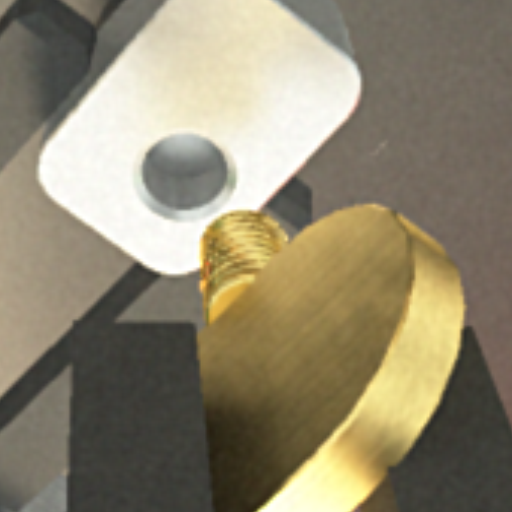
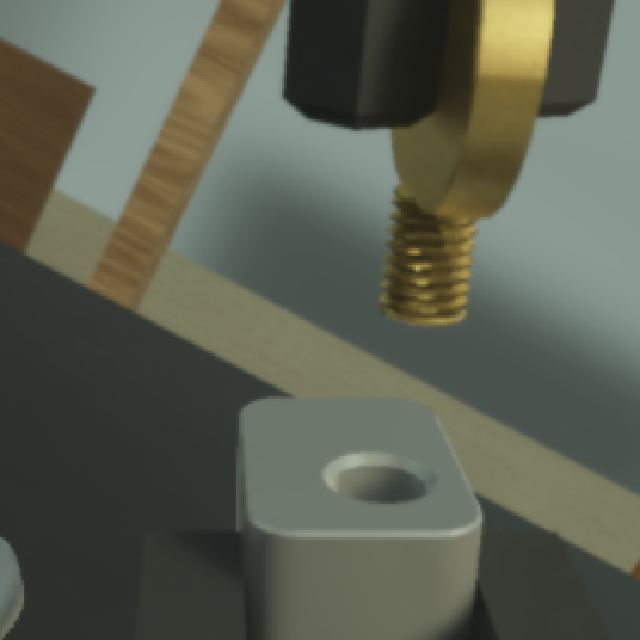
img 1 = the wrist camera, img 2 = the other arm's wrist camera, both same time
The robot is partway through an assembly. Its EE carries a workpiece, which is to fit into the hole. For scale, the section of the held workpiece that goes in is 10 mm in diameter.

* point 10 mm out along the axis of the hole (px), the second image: (384, 397)
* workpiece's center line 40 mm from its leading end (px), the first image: (280, 496)
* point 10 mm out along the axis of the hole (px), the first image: (184, 215)
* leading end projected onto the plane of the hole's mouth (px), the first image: (236, 169)
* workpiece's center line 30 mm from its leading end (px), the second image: (459, 36)

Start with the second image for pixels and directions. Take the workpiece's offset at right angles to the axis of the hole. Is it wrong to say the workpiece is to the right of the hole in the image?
No
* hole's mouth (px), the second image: (379, 476)
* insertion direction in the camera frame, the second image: [0.00, 0.92, 0.38]
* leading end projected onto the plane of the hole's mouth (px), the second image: (409, 458)

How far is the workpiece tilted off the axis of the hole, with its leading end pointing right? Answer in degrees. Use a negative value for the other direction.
-3.3

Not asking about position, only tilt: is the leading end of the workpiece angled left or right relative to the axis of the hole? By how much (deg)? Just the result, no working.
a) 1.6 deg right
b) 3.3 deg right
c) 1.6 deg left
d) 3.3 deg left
d

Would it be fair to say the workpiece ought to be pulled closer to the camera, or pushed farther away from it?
pulled

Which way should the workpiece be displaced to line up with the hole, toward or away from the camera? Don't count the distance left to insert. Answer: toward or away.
toward
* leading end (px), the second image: (420, 312)
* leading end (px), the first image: (241, 245)
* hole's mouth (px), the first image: (184, 176)
